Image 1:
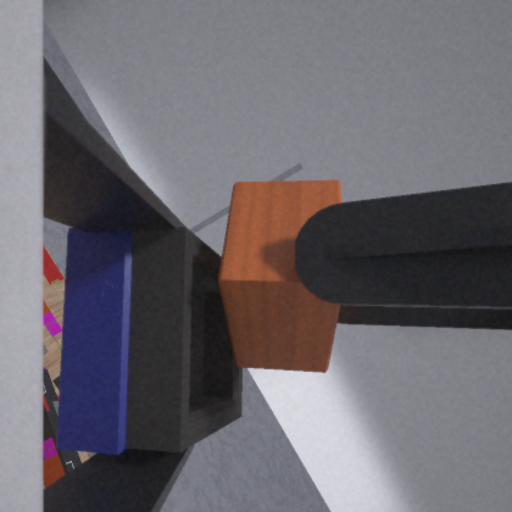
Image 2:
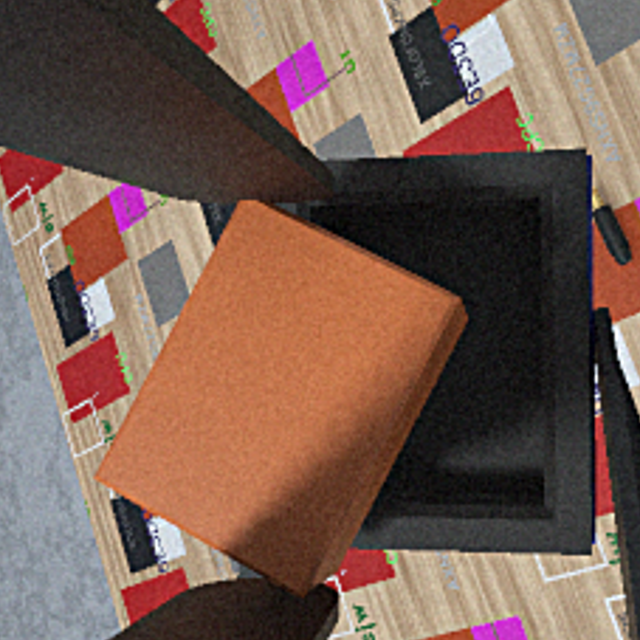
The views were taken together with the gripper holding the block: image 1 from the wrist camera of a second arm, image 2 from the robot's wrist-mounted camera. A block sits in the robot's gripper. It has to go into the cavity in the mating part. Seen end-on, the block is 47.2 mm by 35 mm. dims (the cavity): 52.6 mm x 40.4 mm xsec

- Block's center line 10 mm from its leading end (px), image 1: (266,282)
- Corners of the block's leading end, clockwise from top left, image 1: (232,186), (244,283), (235,363), (218,279)
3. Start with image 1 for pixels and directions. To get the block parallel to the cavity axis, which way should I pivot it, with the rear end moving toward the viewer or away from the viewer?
Toward
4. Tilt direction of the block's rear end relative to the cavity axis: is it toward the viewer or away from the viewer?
Away
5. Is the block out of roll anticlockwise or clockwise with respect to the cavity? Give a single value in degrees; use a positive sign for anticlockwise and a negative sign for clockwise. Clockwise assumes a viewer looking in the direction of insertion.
-28
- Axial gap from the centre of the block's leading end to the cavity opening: 6 mm
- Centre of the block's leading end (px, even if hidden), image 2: (312,396)
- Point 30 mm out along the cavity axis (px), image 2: (397,359)
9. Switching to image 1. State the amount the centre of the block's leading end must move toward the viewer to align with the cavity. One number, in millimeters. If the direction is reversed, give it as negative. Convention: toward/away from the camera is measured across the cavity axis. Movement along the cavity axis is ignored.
-5
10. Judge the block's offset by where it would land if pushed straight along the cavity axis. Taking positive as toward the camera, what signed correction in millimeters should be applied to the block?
-5 mm
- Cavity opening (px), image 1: (219,341)
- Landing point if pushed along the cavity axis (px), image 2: (320,394)
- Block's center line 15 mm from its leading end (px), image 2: (293,393)
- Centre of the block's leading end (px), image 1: (234,281)
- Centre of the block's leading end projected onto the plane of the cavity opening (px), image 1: (214,282)
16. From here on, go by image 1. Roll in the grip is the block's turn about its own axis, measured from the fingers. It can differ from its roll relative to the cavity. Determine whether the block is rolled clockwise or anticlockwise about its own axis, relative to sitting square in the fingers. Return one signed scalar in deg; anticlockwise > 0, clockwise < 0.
-28
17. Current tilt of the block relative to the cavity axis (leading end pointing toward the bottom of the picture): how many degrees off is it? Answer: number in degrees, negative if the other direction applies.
-3
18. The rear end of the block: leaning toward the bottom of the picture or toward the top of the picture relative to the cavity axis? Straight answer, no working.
Down
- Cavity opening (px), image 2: (423,353)
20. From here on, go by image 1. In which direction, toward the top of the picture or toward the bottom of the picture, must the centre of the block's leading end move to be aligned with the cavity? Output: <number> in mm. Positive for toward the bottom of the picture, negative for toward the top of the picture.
19
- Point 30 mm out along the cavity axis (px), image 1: (315,342)
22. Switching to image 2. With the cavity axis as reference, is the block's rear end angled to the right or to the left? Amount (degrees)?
Right, 2°
